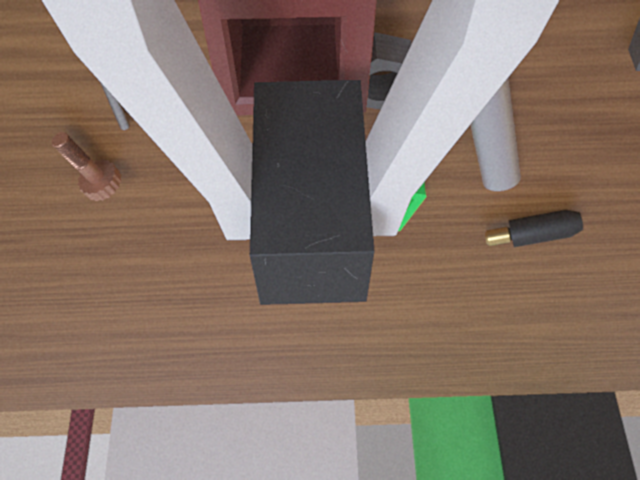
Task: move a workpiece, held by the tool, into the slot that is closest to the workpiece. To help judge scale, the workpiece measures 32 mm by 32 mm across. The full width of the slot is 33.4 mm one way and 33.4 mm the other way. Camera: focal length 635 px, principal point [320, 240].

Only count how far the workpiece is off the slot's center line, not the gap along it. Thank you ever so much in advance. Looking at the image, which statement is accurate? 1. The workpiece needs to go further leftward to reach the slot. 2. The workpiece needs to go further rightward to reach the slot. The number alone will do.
1
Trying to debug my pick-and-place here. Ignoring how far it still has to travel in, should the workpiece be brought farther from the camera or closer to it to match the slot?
Closer
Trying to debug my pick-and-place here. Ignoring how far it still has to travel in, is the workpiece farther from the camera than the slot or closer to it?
Farther
